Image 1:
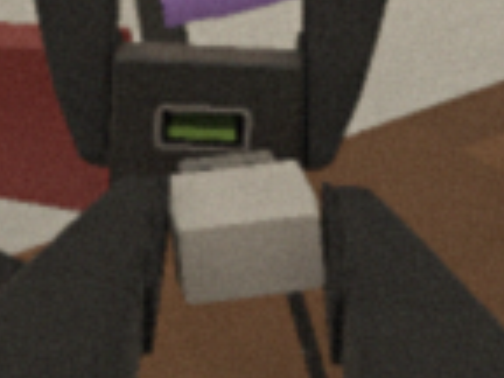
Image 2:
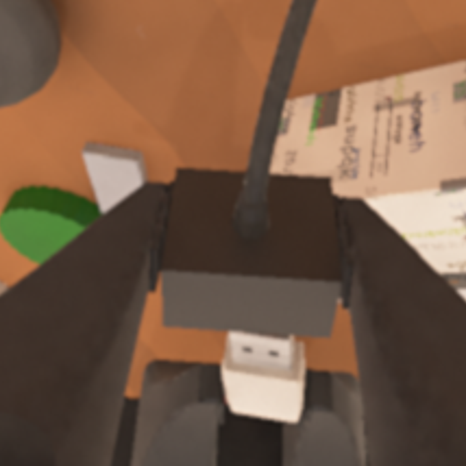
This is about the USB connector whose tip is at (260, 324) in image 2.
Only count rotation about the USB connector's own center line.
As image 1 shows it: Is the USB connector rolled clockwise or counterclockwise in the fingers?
Counterclockwise
